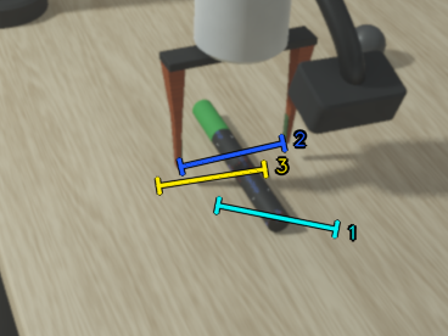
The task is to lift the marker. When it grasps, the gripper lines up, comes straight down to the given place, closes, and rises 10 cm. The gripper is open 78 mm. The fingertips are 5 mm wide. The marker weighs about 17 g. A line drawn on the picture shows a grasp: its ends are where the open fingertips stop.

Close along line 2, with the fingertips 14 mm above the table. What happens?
It slips out of the fingers as they lift.
